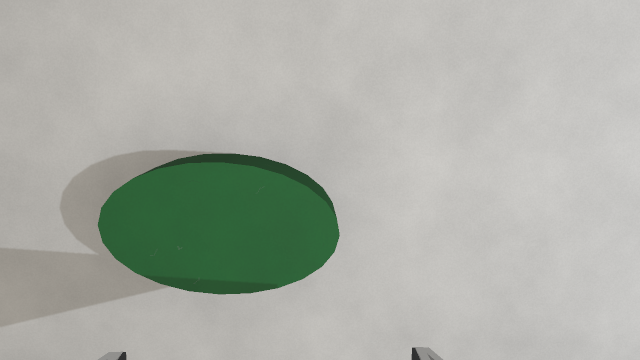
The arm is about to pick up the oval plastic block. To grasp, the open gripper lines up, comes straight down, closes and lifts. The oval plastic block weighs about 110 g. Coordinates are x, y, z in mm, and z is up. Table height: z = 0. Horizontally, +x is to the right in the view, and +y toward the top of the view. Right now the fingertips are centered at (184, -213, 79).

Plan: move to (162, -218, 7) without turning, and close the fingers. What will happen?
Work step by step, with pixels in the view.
Open fingertips: (143, 277) and (328, 276)
Their height above the table: 7 mm
Way in: clear.
The fingers overlap it by 20 mm from their tips.
They only catch its edge, so the first finger pushes it aside.
Answer: A finger catches its edge, and pushes it aside.
